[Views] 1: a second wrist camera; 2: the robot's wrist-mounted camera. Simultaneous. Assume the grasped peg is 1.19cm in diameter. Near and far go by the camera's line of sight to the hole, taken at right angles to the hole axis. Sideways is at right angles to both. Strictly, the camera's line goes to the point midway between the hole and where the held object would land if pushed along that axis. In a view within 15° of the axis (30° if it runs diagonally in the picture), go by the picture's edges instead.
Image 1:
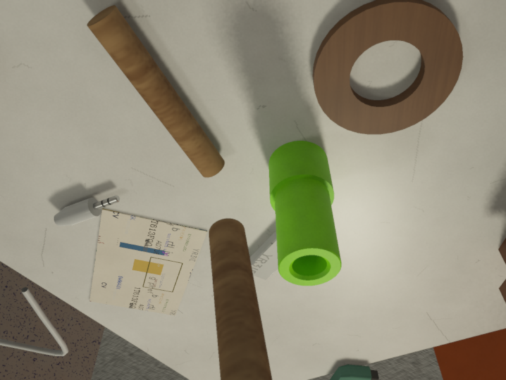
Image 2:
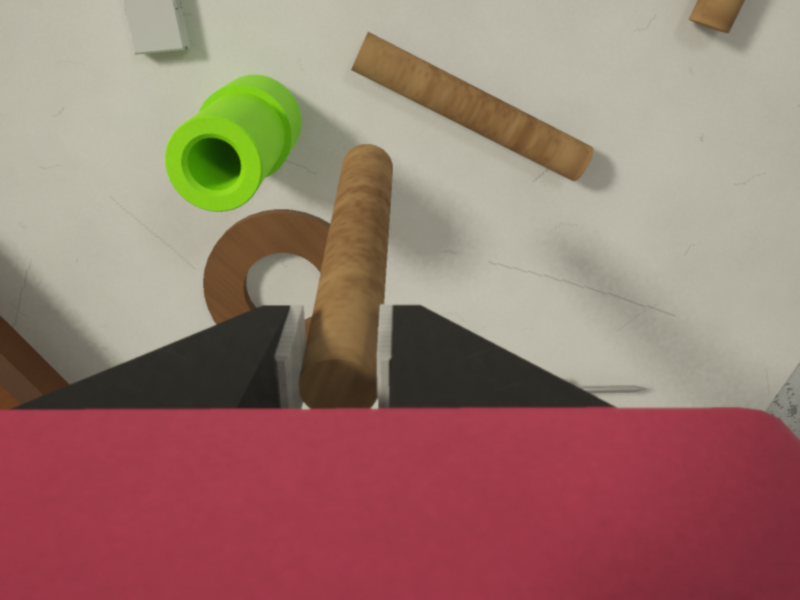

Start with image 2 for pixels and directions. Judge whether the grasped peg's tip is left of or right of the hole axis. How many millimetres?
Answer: Right, 31.0 mm
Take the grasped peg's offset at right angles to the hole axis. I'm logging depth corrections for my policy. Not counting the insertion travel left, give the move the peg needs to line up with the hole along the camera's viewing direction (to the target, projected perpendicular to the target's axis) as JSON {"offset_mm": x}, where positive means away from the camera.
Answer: {"offset_mm": 19.6}
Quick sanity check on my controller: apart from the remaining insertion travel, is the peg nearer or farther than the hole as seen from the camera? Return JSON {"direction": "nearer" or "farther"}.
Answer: {"direction": "nearer"}
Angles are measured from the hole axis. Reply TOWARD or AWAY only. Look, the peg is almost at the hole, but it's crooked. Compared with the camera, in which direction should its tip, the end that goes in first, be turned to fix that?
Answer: AWAY
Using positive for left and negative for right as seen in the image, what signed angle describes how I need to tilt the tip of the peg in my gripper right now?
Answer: -4.9°
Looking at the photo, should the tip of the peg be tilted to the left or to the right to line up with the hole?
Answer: To the right.
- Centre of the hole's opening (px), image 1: (309, 268)
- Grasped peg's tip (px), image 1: (226, 232)
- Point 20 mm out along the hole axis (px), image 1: (315, 316)
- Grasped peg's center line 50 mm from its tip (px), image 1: (244, 368)
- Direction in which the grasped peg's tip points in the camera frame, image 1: [-0.13, -0.57, 0.81]
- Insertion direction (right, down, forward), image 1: [0.00, -0.68, 0.73]
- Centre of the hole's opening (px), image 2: (213, 165)
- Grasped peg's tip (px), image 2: (367, 167)
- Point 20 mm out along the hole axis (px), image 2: (190, 188)
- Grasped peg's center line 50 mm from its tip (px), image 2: (351, 289)
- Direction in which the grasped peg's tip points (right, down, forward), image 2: [0.02, -0.58, 0.81]
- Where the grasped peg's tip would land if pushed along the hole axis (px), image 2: (368, 165)
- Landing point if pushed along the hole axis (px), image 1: (227, 226)
